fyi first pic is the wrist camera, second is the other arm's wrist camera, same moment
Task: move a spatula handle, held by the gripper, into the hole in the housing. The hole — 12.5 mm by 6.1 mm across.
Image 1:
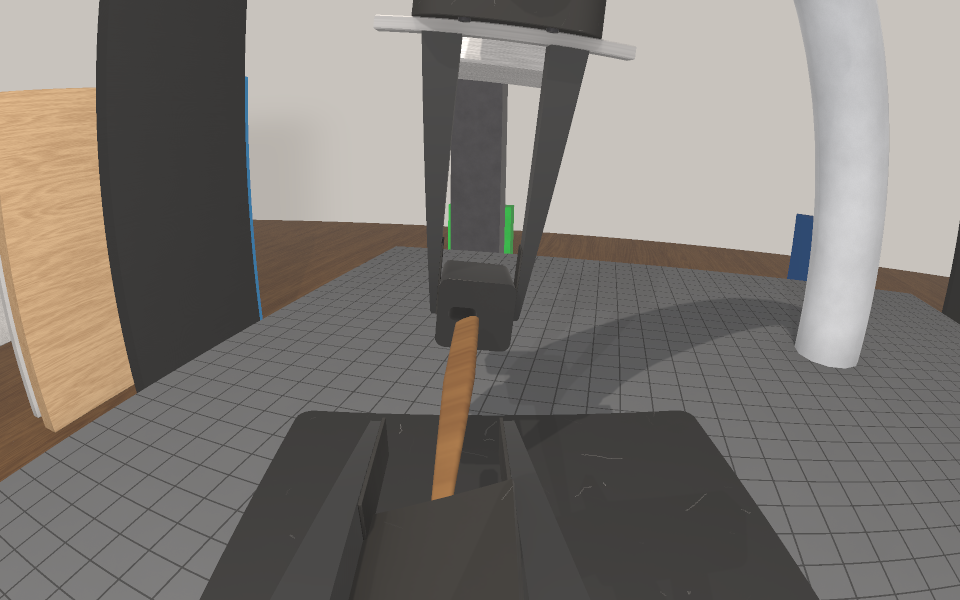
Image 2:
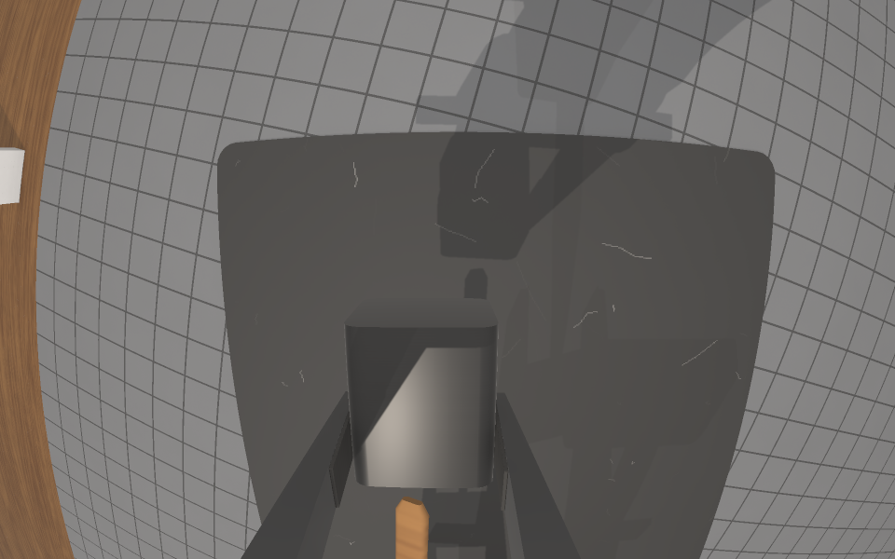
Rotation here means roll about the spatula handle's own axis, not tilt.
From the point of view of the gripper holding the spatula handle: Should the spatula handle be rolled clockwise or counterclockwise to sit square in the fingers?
Clockwise
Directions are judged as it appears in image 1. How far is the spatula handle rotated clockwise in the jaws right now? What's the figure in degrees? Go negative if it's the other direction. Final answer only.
-20
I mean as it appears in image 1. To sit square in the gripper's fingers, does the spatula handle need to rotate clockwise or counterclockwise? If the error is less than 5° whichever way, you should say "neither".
Clockwise
